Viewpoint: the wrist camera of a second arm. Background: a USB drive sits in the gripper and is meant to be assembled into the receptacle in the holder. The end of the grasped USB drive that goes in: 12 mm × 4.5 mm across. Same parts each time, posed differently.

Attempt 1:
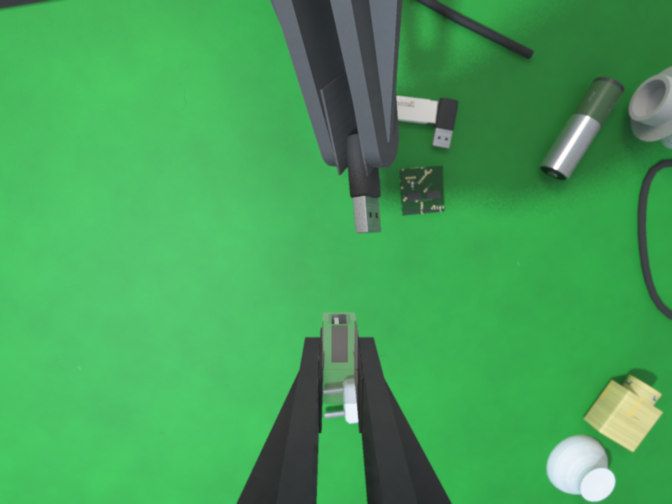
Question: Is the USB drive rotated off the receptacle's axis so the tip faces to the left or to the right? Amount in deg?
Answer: right, 5.0°
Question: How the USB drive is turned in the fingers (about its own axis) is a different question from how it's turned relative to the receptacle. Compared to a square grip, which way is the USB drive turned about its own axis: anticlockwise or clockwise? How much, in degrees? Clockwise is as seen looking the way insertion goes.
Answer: clockwise, 0.3°
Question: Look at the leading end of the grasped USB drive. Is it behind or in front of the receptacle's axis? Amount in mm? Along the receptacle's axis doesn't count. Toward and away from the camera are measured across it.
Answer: behind, 10.1 mm
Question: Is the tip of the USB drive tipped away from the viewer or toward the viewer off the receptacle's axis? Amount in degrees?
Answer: toward, 5.1°

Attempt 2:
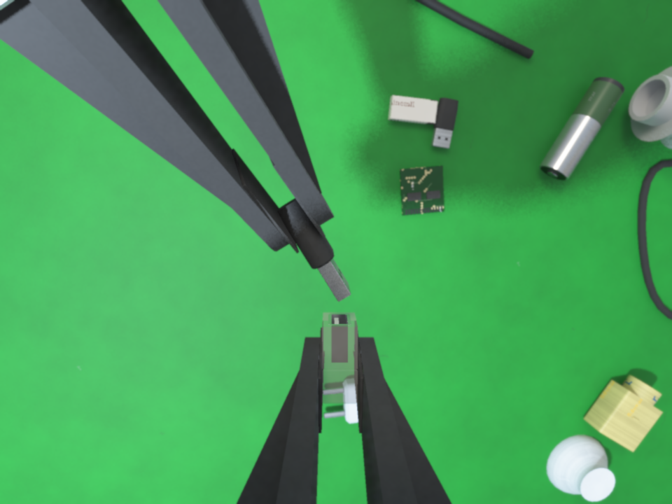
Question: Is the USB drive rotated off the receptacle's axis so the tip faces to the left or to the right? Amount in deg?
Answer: right, 30.7°
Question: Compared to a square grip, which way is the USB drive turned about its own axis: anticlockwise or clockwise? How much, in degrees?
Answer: 0.0°
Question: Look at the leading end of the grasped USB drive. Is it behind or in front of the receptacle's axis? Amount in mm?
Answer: in front, 4.4 mm
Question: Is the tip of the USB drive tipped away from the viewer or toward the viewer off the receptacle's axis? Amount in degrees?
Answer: away, 9.0°

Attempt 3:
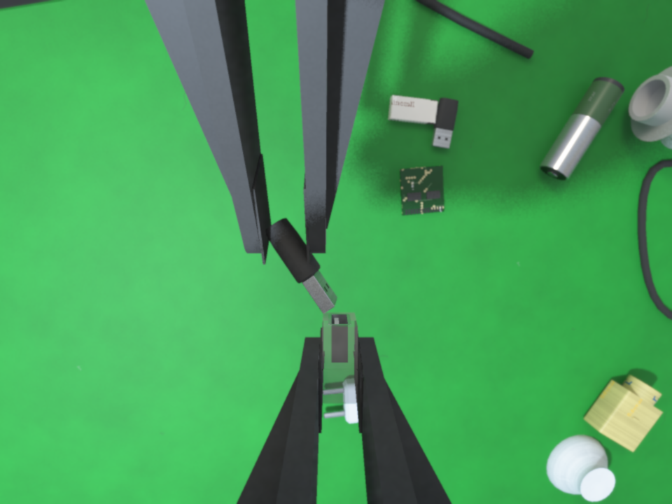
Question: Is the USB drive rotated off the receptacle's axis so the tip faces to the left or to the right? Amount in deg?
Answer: right, 34.0°
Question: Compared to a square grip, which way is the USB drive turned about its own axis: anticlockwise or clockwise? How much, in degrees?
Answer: clockwise, 6.5°
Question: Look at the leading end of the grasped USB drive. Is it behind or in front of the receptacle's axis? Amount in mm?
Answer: behind, 2.9 mm
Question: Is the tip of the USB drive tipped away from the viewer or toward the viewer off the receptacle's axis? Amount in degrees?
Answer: toward, 1.5°
